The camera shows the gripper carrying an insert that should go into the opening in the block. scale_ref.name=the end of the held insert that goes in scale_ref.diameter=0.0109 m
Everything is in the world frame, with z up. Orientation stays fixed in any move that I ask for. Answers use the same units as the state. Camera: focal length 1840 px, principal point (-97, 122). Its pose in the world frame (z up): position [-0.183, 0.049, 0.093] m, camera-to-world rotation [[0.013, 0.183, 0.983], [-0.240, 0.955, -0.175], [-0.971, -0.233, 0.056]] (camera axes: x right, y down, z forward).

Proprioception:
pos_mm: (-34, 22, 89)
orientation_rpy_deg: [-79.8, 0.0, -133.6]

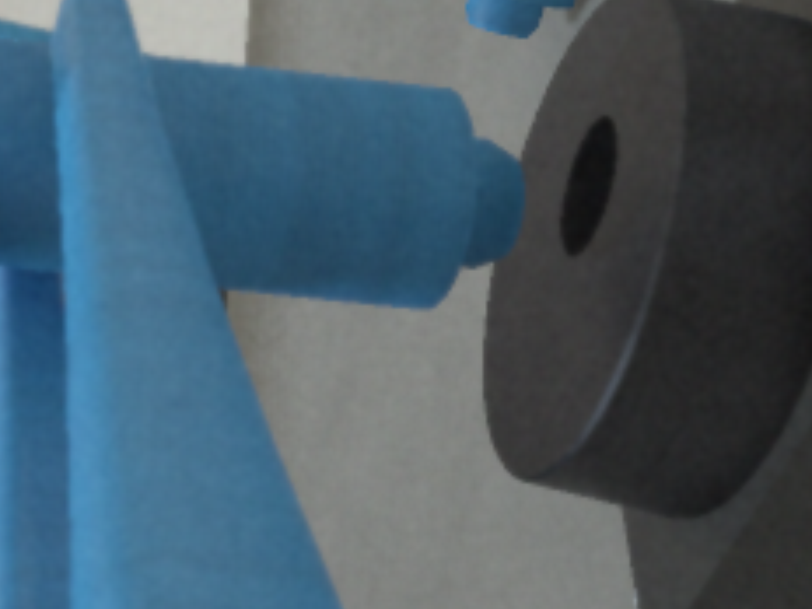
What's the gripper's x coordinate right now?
-34
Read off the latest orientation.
[-79.8, 0.0, -133.6]
